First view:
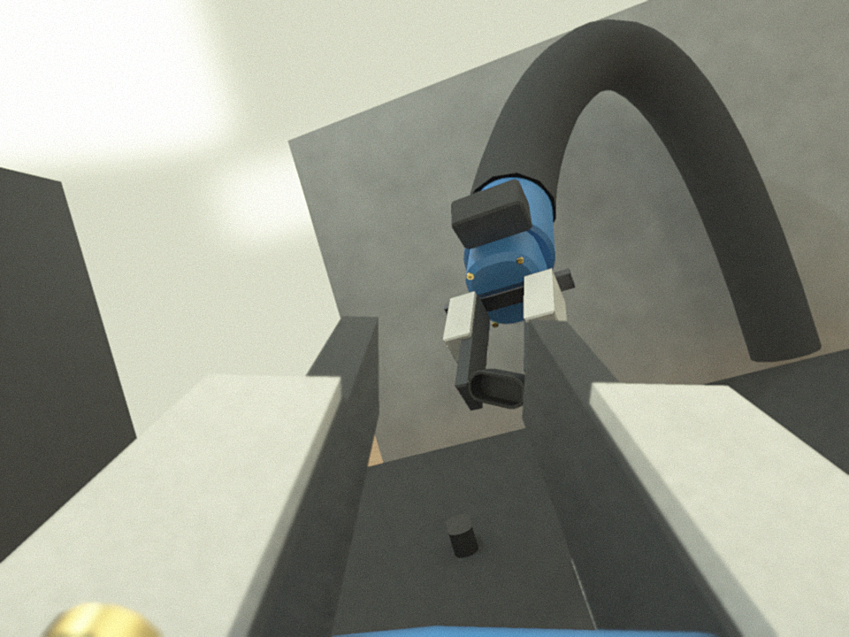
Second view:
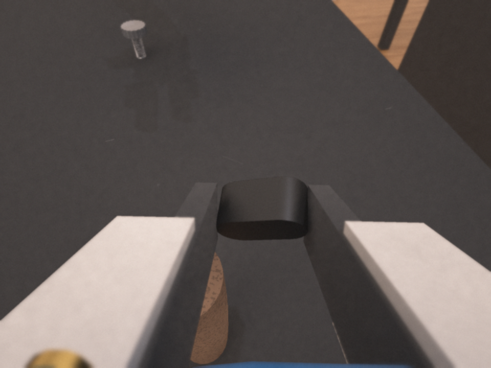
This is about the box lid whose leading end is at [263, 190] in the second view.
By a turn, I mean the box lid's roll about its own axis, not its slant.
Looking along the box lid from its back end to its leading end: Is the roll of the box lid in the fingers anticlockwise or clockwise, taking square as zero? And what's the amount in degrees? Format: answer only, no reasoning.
Anticlockwise, 22 deg

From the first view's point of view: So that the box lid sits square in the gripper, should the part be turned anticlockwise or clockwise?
Anticlockwise

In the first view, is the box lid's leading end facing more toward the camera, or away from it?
Toward

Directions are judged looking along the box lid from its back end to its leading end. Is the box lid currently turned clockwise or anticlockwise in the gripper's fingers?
Anticlockwise
